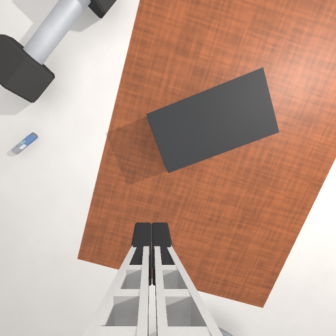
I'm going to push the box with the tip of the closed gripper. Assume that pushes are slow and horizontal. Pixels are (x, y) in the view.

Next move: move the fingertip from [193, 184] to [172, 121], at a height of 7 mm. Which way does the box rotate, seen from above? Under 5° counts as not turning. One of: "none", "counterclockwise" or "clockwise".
clockwise
